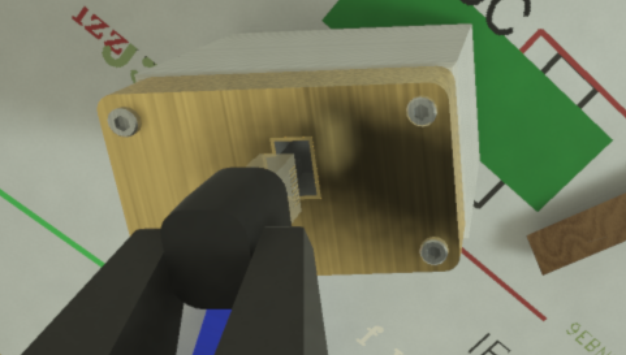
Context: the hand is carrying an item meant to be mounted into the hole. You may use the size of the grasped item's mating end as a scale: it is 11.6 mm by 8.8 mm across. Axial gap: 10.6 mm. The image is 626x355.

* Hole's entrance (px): (295, 168)
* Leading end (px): (281, 182)
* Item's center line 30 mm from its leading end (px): (217, 251)
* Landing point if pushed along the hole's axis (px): (296, 164)

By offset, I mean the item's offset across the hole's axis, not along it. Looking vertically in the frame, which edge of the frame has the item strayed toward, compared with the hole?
The top edge

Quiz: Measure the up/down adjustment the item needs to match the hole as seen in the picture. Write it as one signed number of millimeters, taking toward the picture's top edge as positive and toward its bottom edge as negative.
-1.0 mm

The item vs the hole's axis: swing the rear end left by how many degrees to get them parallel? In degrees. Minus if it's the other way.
-1
